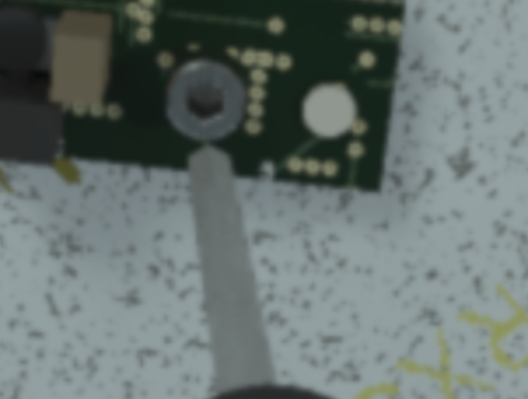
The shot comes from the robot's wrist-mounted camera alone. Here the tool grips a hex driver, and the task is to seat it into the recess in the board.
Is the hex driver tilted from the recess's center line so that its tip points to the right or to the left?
left
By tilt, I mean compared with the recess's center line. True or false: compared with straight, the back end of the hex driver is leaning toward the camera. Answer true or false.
true
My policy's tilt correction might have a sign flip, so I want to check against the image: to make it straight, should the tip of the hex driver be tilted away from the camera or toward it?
The tip should be tilted toward the camera.
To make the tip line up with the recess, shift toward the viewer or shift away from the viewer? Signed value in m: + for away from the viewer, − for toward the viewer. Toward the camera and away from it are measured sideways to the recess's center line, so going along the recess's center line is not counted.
0.0019
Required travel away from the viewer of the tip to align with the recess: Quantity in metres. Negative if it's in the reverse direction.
0.0019
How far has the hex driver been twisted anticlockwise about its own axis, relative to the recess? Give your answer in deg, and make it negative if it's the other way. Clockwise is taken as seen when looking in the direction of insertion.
6.6
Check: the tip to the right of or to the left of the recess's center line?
right
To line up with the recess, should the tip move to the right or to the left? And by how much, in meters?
0.0013 m left
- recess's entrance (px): (205, 101)
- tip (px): (208, 166)
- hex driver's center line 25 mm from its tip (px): (224, 255)
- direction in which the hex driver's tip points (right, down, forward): [-0.10, -0.41, 0.91]
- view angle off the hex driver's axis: 16.1 deg
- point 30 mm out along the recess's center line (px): (187, 208)
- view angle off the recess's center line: 17.8 deg
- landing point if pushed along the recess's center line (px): (220, 85)
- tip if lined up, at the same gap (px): (191, 184)
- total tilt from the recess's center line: 6.5 deg
